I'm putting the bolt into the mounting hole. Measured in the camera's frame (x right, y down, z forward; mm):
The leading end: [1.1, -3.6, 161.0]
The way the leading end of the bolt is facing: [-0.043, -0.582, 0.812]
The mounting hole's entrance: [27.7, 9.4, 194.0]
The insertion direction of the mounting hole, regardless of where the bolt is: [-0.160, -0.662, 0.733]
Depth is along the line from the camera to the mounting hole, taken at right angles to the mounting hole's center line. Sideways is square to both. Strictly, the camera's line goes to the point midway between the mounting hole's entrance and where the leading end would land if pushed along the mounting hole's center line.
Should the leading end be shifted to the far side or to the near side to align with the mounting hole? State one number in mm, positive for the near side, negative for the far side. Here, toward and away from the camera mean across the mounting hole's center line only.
-38.5

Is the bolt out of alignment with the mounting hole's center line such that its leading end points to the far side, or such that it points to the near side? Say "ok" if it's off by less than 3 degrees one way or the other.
Far side

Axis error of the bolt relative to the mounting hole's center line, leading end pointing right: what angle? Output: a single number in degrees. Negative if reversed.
5

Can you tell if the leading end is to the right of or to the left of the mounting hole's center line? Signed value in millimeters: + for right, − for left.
-18.9
